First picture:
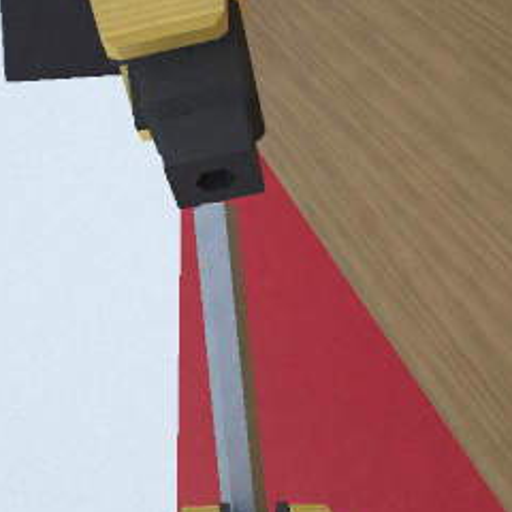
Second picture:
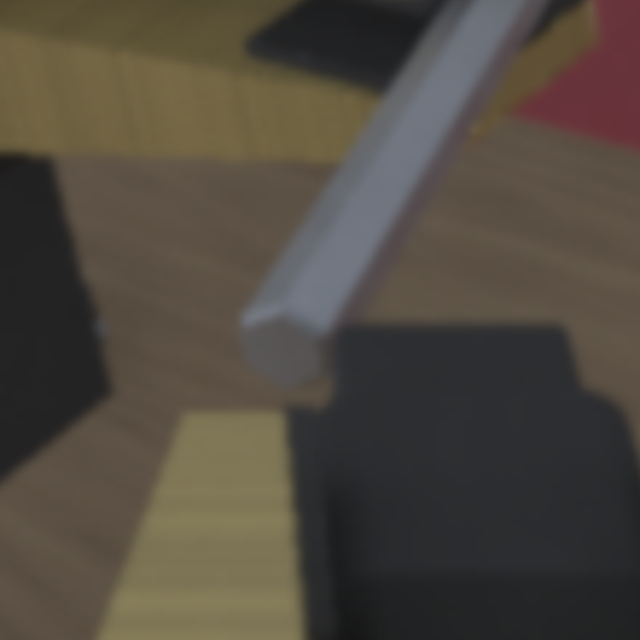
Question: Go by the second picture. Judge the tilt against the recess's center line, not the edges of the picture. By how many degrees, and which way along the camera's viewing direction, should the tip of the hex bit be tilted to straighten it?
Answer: 3° toward the camera
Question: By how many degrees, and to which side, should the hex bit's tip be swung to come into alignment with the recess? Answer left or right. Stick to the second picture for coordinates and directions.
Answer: 22 degrees, right
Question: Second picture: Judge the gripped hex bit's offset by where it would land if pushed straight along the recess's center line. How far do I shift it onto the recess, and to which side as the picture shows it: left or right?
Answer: 7.0 mm to the right
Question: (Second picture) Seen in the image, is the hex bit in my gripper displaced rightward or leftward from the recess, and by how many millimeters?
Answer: Leftward, 7.0 mm
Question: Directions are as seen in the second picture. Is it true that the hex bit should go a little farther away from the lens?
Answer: Yes
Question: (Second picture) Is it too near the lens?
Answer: Yes
